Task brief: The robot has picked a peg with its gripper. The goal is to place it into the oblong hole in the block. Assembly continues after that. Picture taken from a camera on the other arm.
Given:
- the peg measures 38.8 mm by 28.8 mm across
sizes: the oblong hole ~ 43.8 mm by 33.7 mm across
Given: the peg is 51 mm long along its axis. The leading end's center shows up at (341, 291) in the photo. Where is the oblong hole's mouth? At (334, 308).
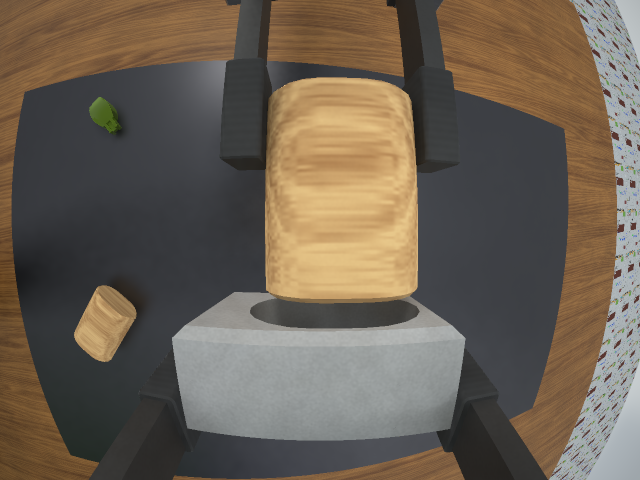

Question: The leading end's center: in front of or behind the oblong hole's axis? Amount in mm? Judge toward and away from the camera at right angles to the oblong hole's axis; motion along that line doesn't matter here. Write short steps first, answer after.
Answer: Leading end at (341, 291), oblong hole at (334, 308)
Gap along the axis ≈ 4.4 mm
Pushed straight in, it lands at (341, 308)
Its miss has a component of 0.4 px away from the viewer
Scale that way ≈ 0.94 px/mm
Offset = 0.4 / 0.94 = 0.4 mm
Final answer: 0.4 mm behind
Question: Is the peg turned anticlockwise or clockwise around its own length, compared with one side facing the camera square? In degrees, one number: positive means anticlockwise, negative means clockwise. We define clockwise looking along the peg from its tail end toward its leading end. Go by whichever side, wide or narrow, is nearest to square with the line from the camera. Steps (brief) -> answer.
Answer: Across its leading end, its midline runs from (272, 291) to (408, 289)
Square to the camera, that would run from (273, 290) to (410, 290)
So it's rolled about 4° anticlockwise
Final answer: 4
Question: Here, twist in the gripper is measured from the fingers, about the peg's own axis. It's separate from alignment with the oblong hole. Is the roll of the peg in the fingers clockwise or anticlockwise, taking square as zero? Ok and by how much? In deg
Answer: 3 degrees clockwise
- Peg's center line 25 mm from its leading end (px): (341, 194)
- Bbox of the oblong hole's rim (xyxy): [250, 295, 418, 328]
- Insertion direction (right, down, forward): [0.00, 1.00, 0.02]
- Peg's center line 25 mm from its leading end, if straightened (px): (341, 194)
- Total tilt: 0 degrees
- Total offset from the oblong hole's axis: 1.8 mm
